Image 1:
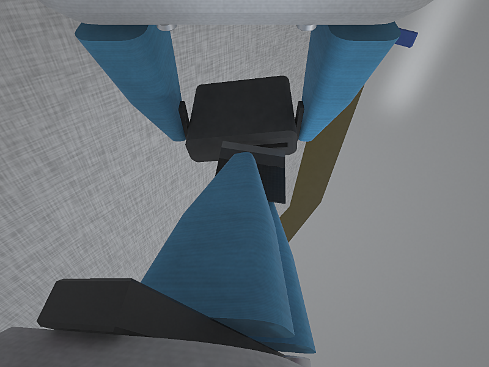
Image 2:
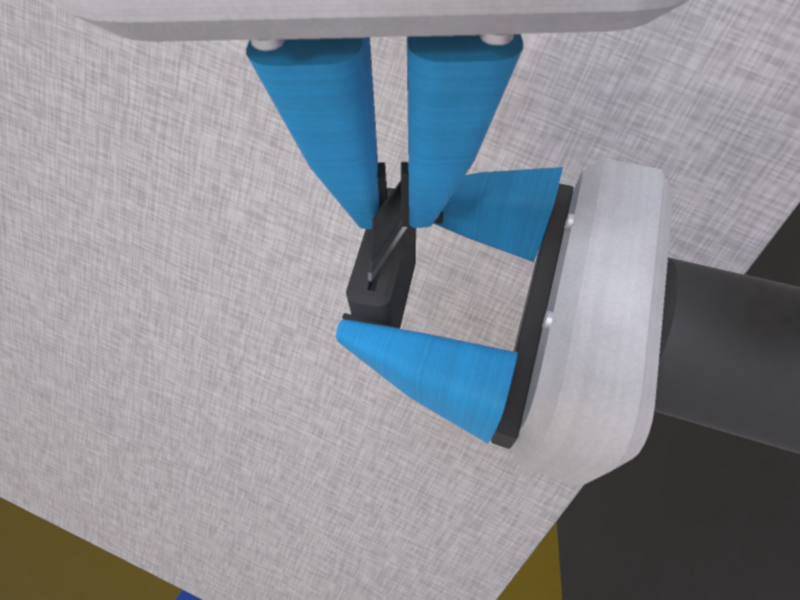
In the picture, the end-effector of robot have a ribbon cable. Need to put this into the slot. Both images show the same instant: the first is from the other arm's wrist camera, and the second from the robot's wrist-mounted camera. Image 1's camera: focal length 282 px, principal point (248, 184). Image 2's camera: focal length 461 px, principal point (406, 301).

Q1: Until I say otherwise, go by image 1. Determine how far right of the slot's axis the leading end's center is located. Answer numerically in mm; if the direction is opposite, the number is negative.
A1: -0.6

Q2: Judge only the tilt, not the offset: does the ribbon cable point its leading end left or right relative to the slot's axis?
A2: right

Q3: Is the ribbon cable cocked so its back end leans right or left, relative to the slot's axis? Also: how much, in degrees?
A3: left, 4.0°

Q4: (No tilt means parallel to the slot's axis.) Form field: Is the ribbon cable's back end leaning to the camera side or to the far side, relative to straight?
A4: The back end leans 5.8° to the camera side.

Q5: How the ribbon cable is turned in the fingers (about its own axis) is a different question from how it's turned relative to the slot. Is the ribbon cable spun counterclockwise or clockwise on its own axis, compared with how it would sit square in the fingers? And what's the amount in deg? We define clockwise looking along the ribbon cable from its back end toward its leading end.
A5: clockwise, 27.2°

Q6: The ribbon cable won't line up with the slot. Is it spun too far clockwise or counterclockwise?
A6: It's spun 14.5° too far clockwise.

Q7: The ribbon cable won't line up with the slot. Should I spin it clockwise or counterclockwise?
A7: Spin it 14.5° counterclockwise.

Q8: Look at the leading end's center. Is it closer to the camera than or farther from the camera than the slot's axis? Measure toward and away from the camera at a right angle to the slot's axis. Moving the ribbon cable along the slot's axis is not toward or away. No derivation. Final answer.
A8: closer

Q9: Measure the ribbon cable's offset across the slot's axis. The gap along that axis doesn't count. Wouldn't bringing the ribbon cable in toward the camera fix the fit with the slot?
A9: No
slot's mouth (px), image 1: (255, 147)
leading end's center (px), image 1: (253, 146)
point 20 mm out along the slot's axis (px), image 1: (255, 187)
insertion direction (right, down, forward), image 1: [0.00, -0.80, 0.61]
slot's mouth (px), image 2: (381, 254)
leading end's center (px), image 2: (389, 251)
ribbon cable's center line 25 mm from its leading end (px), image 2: (396, 192)
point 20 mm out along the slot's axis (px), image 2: (376, 211)
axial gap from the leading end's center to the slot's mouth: 1.8 mm
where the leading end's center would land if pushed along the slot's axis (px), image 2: (389, 254)
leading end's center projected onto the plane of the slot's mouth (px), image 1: (253, 143)
